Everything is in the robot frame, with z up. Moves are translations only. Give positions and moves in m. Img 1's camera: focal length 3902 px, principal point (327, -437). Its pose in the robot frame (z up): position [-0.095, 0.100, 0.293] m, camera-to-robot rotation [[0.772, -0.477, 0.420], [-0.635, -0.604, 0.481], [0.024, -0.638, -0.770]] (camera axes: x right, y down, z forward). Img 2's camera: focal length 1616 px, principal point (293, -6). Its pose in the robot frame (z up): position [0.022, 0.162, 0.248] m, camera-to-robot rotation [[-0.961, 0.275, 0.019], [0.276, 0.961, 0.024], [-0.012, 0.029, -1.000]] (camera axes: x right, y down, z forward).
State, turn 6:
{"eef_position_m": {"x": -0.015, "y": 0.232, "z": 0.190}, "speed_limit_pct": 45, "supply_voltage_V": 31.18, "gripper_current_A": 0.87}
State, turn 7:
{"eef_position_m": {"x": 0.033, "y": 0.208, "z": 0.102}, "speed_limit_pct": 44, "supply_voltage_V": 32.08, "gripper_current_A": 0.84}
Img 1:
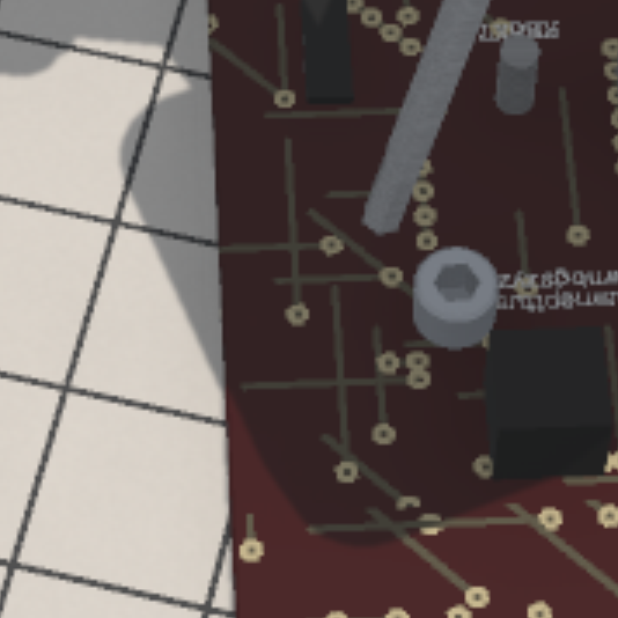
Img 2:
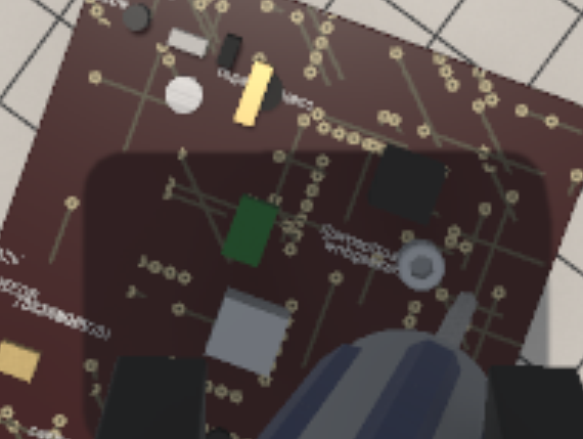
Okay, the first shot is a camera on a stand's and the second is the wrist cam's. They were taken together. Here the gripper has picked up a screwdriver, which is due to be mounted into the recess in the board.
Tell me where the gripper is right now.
{"x": 0.033, "y": 0.208, "z": 0.102}
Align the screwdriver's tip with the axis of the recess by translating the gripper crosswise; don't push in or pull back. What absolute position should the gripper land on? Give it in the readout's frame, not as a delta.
{"x": 0.038, "y": 0.203, "z": 0.102}
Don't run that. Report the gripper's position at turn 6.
{"x": -0.015, "y": 0.232, "z": 0.190}
